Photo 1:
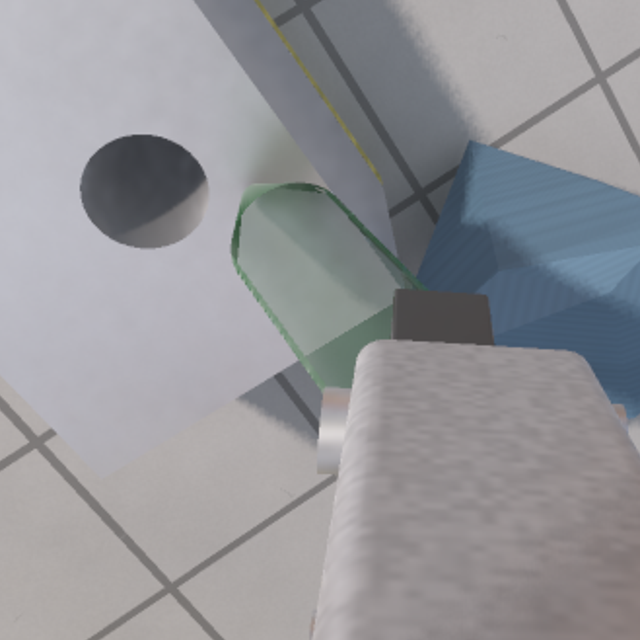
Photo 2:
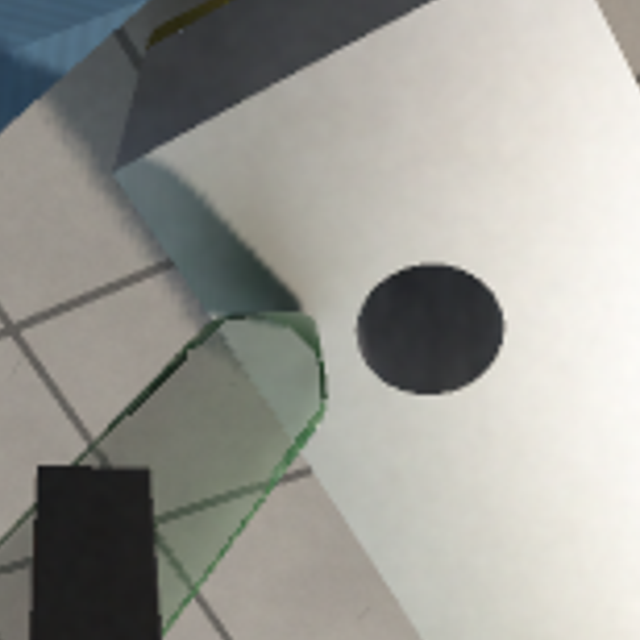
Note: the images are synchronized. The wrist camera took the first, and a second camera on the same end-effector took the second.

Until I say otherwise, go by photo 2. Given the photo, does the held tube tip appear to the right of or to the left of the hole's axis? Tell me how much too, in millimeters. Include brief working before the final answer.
Leading end at (301, 328), hole at (430, 331)
Gap along the axis ≈ 1.8 mm
Pushed straight in, it lands at (301, 321)
Its miss has a component of 128.1 px to the left
Scale that way ≈ 8.6 px/mm
Offset = 128.1 / 8.6 = 14.9 mm
Answer: left, 14.9 mm
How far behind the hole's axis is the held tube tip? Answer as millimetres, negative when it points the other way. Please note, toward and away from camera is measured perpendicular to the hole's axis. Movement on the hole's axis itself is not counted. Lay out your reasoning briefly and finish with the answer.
Photo 2: leading end at (301, 328), hole at (430, 331)
Photo 1: leading end at (255, 196), hole at (145, 192)
Let g be the gap along the axis, d the offset away from photo 2's camera, and s the offset to the right in photo 2
s ≈ -14.9 mm
In photo 2 it looks -2.4 mm out along the axis: 0.48 g + 0.87 d + 0.07 s = -2.4
In photo 1 it looks -3.4 mm out along the axis: 0.4 g - 0.82 d + 0.41 s = -3.4
Solving: g = 1.7 mm, d = -2.5 mm
Answer: -2.5
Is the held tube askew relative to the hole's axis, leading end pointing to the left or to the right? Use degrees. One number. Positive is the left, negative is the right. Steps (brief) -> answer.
Leading end at (301, 328)
30 mm back along its center line: (199, 449)
If it were straight, that would be at (300, 473)
The difference has a component of 99.1 px to the left
At about 10.07 px/mm, that's 99.1 / 10.07 = 9.8 mm
Its rear end leans asin(9.8 / 30) = 19° that way, so its leading end points to the right
Answer: -19
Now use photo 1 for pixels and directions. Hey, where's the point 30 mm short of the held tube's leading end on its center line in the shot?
(335, 292)
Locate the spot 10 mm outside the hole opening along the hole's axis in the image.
(137, 221)
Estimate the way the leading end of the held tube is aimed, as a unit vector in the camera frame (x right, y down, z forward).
[-0.51, -0.39, 0.77]
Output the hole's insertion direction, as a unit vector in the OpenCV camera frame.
[-0.19, -0.39, 0.90]
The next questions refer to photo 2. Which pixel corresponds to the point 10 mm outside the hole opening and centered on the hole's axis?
(436, 374)
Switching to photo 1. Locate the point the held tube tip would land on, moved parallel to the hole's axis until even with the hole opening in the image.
(255, 192)
